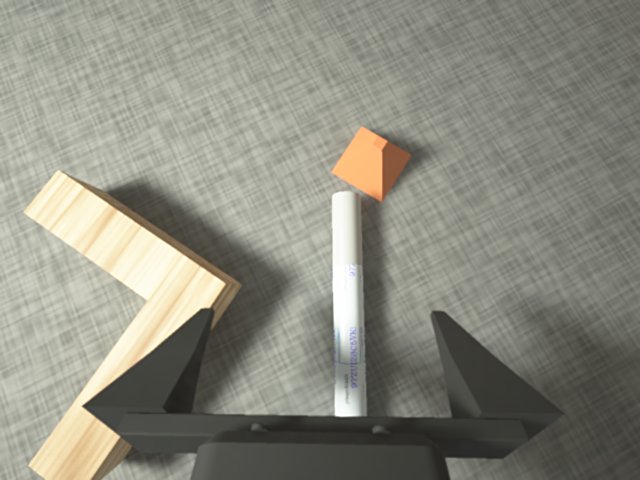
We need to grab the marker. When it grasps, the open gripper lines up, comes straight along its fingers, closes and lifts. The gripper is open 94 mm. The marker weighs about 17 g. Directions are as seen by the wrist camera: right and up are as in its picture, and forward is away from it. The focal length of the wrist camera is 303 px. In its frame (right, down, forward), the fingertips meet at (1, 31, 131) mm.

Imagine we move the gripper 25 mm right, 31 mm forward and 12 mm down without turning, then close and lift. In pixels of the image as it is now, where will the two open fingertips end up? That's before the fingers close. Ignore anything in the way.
(279, 318) and (455, 320)

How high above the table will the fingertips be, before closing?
9 mm

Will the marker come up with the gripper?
Yes.

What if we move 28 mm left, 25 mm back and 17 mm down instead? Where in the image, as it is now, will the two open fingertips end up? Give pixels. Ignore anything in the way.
(109, 374) and (377, 378)

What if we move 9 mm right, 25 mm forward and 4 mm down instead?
(247, 305) and (430, 308)

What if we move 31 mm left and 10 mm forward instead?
(154, 304) and (355, 307)

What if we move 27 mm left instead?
(151, 310) and (367, 312)

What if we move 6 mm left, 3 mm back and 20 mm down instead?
(196, 358) and (418, 361)

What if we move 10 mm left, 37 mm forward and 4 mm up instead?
(220, 287) and (389, 289)
